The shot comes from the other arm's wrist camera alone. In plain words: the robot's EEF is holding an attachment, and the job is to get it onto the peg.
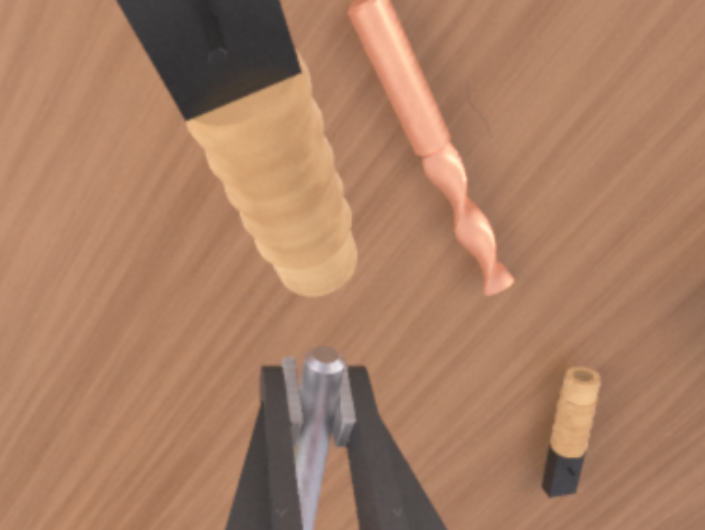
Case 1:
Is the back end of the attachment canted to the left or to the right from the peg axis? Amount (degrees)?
15° left

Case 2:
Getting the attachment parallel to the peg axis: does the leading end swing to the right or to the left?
Left

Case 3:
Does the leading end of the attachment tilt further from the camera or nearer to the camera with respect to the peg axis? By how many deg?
30° further

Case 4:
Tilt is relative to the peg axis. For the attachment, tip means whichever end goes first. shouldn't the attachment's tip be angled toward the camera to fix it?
yes

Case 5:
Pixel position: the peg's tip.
[325, 354]

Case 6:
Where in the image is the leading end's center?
[317, 261]

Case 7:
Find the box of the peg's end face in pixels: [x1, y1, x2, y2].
[311, 345, 339, 363]

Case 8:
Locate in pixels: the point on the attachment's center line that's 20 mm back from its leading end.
[285, 189]

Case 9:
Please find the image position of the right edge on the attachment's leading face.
[357, 261]

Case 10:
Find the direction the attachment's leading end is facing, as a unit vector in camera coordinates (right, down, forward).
[0.37, 0.42, 0.83]

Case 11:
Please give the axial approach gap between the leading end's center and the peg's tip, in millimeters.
18.7

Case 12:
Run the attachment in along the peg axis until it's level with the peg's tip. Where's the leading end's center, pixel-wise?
[304, 350]

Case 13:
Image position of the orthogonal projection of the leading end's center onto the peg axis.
[339, 264]

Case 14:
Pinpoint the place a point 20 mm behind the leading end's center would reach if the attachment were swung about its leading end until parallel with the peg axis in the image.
[333, 140]
